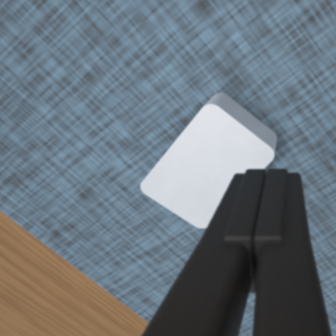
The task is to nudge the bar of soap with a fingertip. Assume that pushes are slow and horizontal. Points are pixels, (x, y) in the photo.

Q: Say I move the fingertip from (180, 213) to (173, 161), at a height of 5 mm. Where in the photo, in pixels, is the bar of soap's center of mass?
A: (210, 162)

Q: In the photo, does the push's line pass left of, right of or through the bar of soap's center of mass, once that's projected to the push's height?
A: Left of it

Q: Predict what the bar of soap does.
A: It slides, and turns clockwise by about 25° (seen from above).
